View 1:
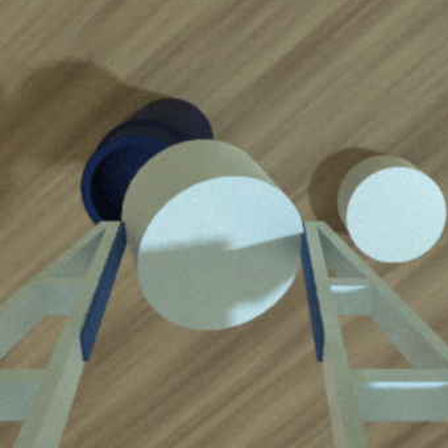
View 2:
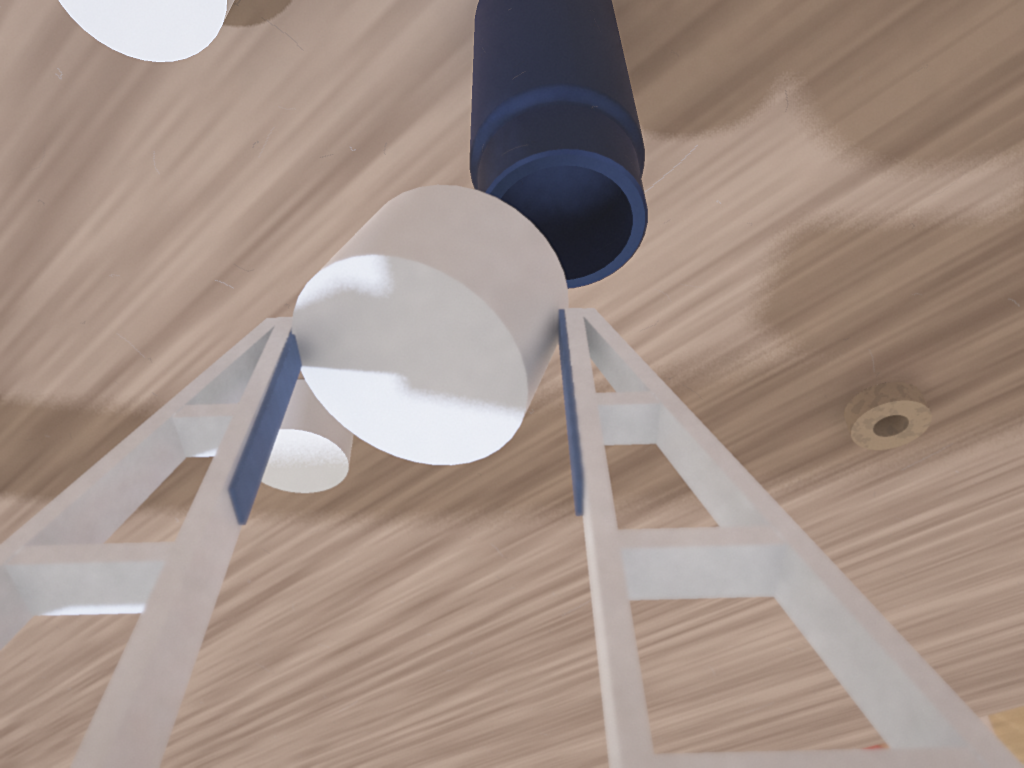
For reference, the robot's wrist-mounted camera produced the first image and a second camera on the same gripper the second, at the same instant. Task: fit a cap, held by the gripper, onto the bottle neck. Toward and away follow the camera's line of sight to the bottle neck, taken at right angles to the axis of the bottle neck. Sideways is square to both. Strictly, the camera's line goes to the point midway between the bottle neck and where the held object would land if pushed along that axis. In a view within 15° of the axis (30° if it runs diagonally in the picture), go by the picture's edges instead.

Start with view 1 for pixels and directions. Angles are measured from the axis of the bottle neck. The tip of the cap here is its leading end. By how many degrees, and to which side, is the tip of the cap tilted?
20° to the left

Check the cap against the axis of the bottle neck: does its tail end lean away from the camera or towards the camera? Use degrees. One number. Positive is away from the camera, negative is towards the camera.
1

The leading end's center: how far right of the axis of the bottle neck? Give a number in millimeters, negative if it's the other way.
14.2
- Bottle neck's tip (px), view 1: (136, 191)
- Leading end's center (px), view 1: (197, 210)
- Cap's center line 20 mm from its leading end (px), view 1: (223, 255)
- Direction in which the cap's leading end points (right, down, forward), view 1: [-0.31, -0.36, 0.88]
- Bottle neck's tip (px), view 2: (562, 226)
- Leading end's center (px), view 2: (461, 288)
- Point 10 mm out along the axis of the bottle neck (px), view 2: (566, 267)
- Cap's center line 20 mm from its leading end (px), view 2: (408, 365)
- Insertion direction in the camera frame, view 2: [-0.01, -0.73, 0.68]
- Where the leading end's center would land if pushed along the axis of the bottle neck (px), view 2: (464, 227)
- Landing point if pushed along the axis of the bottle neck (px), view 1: (201, 193)
